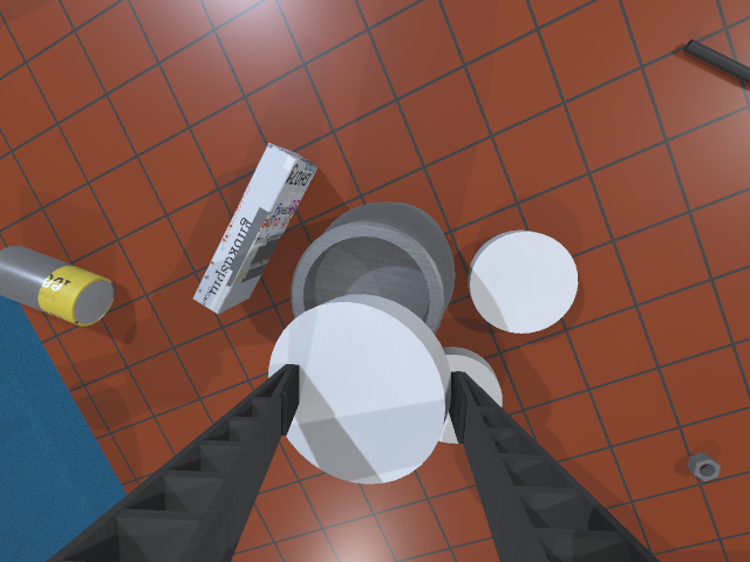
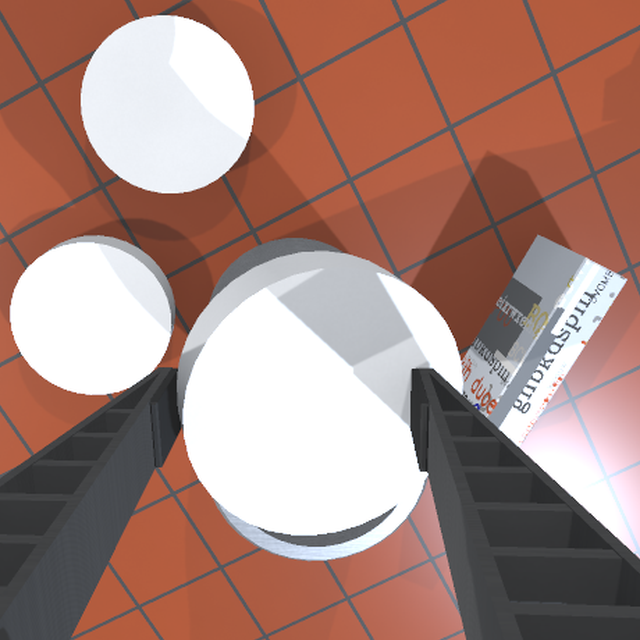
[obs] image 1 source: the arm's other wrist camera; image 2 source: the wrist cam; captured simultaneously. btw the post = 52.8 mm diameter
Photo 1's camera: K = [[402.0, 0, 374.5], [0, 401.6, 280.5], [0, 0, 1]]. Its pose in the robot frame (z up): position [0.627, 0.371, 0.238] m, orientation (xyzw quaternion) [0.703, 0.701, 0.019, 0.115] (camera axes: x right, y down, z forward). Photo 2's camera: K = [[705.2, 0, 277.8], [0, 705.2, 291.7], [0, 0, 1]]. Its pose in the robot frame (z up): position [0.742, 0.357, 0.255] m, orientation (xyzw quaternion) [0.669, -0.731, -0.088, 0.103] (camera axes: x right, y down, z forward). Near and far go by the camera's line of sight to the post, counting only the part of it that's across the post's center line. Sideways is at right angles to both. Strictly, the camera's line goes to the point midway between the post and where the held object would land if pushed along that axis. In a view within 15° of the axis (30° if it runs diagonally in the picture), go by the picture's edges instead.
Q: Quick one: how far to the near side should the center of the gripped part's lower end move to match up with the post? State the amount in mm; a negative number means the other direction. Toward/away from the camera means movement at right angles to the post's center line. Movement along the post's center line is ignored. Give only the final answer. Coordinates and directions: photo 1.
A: +21.9
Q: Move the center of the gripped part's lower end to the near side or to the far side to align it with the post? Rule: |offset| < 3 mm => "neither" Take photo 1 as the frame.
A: Near side
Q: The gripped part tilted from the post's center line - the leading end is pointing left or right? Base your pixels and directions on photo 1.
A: Right
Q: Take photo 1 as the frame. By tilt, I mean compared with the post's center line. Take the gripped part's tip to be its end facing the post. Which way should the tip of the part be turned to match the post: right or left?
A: Left
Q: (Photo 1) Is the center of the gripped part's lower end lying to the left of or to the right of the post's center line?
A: Right
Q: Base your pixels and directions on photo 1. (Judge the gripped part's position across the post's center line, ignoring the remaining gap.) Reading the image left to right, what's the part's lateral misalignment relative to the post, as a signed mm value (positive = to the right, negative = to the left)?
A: +11.4 mm
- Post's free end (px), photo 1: (365, 300)
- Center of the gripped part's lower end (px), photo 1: (365, 378)
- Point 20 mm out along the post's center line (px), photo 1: (354, 316)
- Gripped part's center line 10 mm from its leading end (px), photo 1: (354, 390)
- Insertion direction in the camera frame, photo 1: [0.13, -0.19, 0.97]
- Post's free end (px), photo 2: (319, 466)
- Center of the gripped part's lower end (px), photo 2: (310, 380)
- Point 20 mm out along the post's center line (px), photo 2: (327, 515)
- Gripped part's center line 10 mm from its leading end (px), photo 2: (323, 400)
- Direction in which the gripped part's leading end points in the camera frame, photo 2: [-0.23, -0.28, 0.93]
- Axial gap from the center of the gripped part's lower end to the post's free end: 7.5 mm
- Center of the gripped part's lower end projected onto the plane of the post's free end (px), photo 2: (307, 367)
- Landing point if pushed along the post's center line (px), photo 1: (369, 369)
